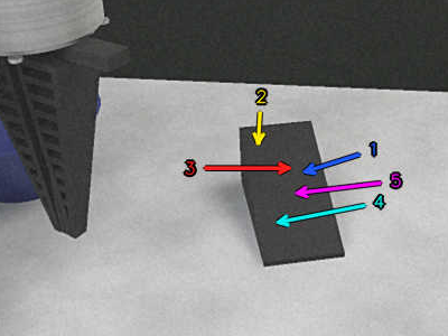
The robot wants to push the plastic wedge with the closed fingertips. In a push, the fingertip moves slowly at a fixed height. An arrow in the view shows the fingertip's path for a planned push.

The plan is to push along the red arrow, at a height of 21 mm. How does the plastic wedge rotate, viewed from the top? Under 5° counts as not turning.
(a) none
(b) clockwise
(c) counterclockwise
b
